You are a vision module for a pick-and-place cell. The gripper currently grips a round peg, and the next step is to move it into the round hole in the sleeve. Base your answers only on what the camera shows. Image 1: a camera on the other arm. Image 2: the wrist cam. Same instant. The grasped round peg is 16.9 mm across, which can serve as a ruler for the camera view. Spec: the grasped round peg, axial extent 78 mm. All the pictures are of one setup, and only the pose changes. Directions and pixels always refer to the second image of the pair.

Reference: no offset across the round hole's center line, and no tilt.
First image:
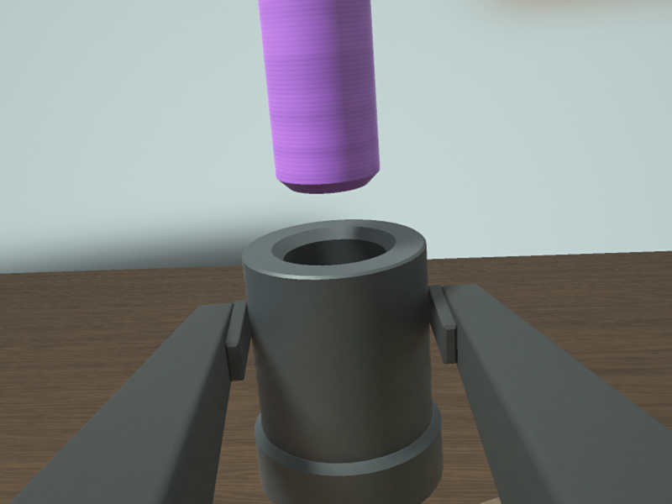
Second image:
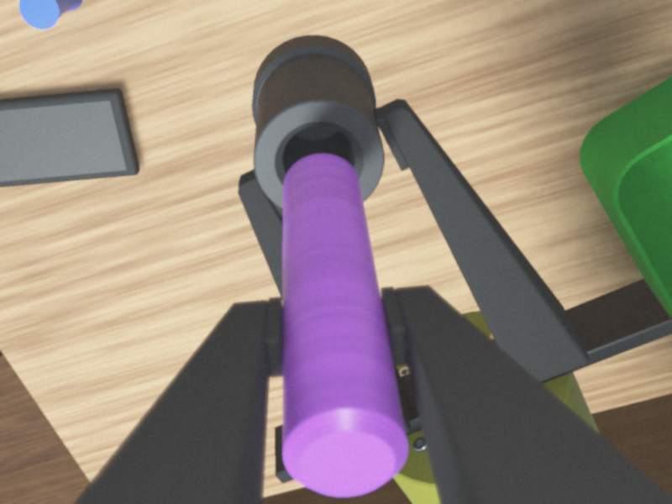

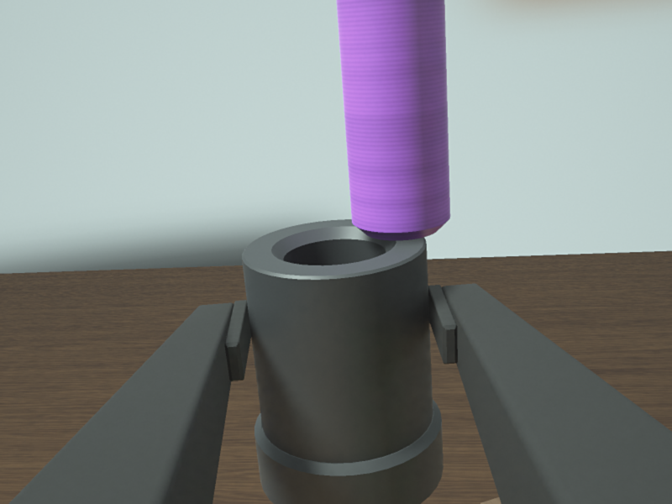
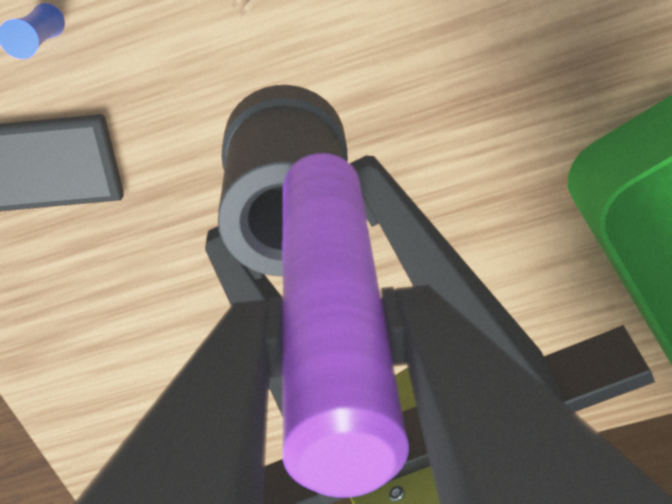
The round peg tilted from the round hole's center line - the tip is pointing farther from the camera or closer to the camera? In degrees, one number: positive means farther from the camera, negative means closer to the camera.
0
